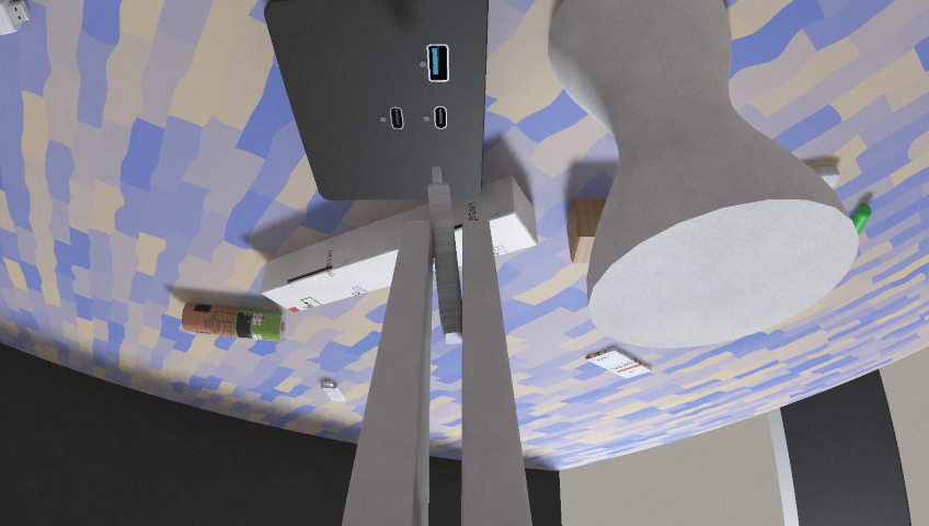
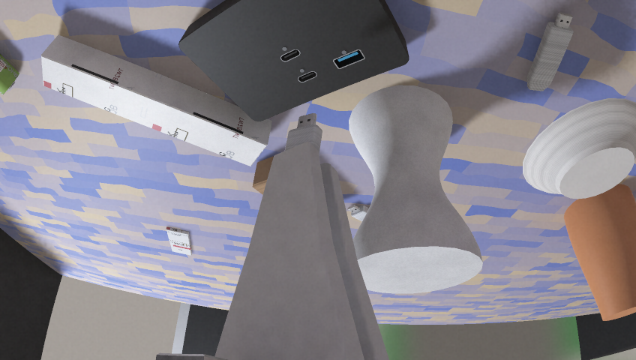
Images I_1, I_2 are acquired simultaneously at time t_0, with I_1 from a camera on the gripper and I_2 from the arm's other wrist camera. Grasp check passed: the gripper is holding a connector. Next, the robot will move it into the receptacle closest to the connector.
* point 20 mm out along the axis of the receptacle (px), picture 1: x=438, y=163

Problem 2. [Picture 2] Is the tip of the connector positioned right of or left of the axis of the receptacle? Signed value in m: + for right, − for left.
0.002

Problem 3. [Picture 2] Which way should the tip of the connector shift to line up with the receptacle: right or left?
left

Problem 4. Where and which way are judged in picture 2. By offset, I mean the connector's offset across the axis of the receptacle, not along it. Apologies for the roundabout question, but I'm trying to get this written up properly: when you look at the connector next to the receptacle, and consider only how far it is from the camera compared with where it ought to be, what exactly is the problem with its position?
It's too close to the camera
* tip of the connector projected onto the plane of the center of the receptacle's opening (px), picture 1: x=439, y=110

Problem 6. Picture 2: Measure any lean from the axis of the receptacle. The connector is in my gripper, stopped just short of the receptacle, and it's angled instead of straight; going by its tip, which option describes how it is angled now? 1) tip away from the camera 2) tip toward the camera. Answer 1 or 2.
2

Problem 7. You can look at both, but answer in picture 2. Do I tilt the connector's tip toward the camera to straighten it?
No.
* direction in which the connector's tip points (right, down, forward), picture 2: [0.13, -0.90, 0.41]
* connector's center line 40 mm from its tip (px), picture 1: x=450, y=310
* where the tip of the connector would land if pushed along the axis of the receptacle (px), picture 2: x=312, y=74
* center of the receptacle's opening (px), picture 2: x=307, y=76
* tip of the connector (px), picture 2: x=308, y=116
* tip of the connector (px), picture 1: x=436, y=174
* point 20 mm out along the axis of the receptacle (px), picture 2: x=303, y=106
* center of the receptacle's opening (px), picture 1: x=440, y=117

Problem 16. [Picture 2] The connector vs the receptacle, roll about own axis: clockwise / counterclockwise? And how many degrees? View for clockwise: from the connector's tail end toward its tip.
0 degrees
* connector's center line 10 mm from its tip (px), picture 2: x=304, y=136

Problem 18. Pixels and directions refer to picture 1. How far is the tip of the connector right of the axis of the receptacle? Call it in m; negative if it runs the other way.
0.000
